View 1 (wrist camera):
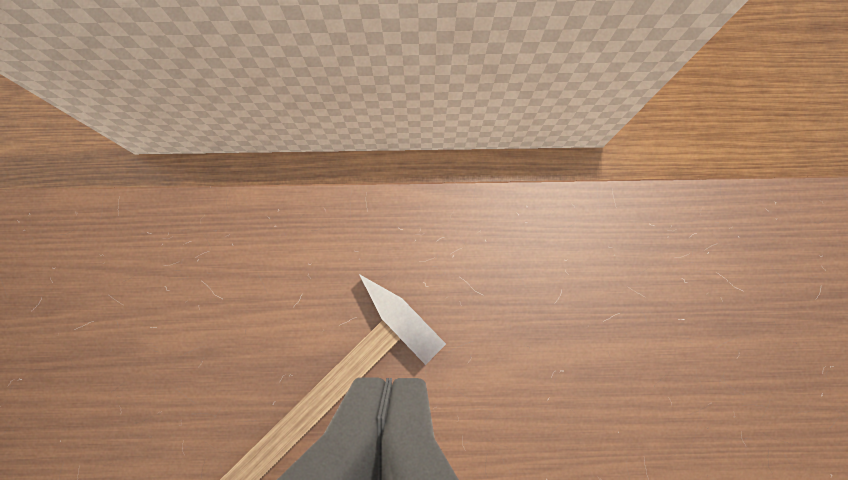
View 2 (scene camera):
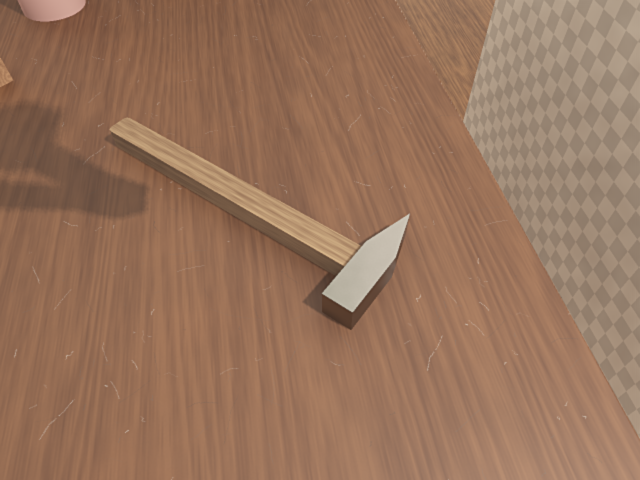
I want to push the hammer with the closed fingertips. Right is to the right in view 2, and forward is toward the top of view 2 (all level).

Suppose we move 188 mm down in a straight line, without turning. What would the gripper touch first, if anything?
The hammer
